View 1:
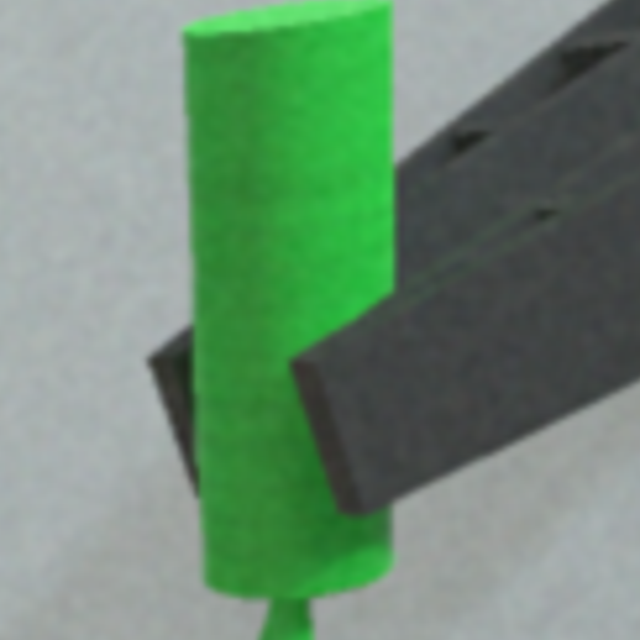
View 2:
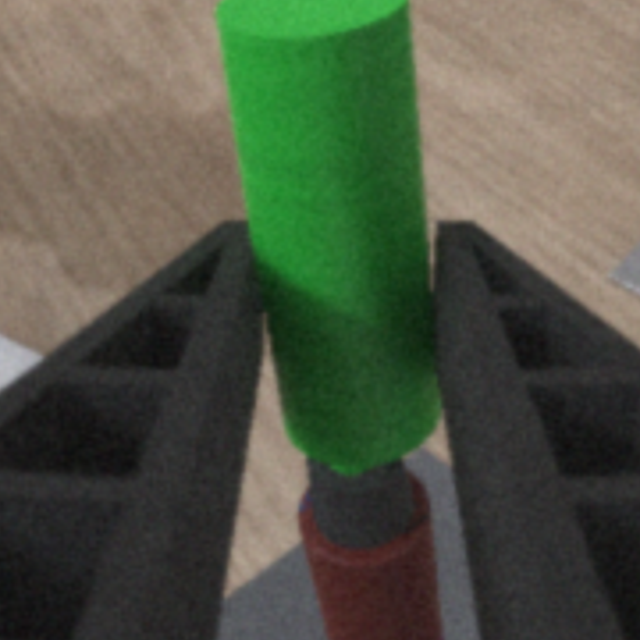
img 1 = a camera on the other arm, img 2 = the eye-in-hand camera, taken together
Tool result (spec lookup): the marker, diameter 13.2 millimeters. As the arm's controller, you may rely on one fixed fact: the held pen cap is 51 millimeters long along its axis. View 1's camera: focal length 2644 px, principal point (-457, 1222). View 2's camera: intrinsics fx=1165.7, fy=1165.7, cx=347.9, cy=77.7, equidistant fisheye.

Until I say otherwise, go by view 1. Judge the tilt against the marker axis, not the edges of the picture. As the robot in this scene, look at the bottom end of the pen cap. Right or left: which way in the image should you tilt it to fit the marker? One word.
left
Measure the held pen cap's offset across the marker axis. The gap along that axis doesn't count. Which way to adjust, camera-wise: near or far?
Near.
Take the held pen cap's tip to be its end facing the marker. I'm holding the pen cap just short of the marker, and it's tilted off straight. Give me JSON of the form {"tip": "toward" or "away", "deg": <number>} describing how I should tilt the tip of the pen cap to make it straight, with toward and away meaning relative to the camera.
{"tip": "toward", "deg": 5.4}
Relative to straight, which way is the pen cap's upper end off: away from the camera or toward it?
Its upper end is off toward the camera.
